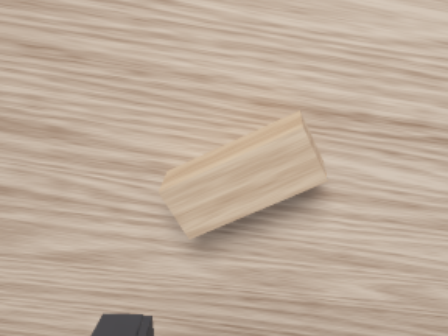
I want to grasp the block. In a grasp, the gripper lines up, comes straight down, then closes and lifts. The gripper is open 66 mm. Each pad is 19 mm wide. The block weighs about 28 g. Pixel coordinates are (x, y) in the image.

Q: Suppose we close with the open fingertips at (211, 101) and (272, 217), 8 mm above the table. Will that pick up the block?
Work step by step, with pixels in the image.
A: Way in: clear.
The fingers overlap it by 16 mm from their tips.
Width at the pads: 28 mm
Once gripped, the pads press on it head-on.
Weight: about 28 g
Center of mass: (243, 175), 2 mm horizontally from the middle of where it's gripped
The pads can hold that.
Answer: Yes.
